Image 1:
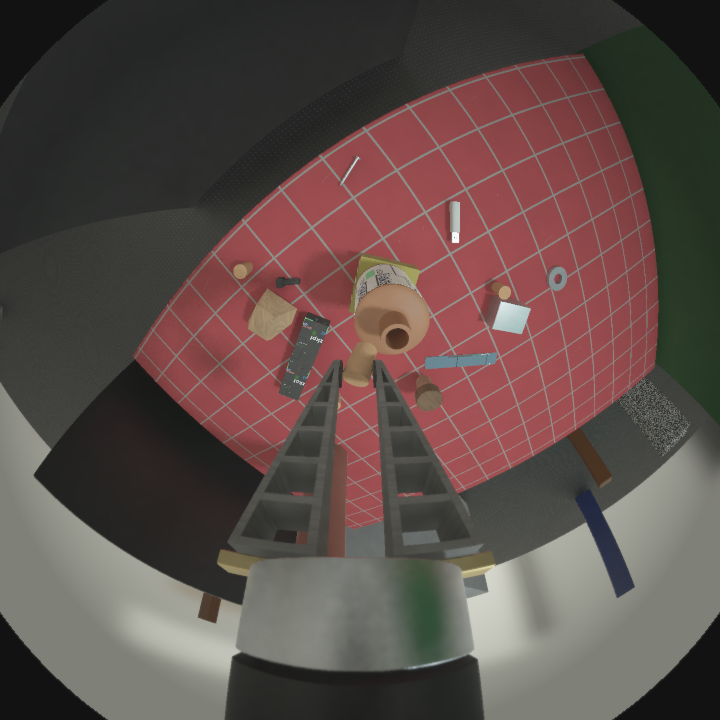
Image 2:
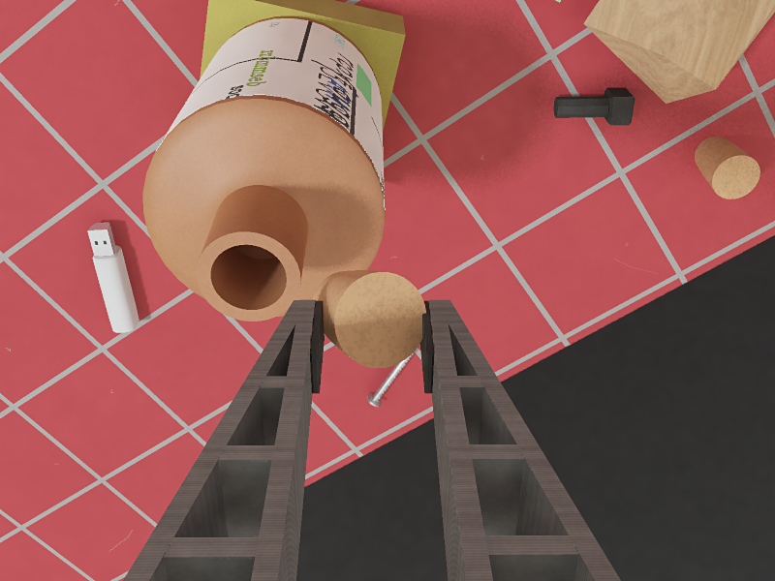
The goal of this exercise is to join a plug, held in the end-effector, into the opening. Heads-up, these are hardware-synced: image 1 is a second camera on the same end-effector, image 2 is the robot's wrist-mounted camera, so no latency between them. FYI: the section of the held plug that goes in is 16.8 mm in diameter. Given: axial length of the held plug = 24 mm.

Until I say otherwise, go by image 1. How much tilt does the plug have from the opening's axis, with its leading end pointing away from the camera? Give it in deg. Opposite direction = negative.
-22
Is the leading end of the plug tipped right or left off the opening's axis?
Right
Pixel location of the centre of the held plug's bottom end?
(366, 348)
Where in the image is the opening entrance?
(397, 339)
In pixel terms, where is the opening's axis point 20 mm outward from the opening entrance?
(400, 352)
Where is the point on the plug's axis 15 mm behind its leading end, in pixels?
(359, 367)
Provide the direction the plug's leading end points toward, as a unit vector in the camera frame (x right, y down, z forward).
[0.30, -0.79, 0.53]
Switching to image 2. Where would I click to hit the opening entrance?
(248, 278)
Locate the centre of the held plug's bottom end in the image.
(345, 305)
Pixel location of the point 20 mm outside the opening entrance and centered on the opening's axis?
(236, 327)
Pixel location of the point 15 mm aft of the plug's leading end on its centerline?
(366, 314)
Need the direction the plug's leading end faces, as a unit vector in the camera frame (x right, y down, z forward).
[-0.32, -0.09, 0.94]
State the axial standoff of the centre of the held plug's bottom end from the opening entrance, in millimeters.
13.1
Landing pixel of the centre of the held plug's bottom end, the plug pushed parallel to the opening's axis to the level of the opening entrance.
(347, 274)
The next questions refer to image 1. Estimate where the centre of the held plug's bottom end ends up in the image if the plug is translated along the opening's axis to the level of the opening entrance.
(365, 339)
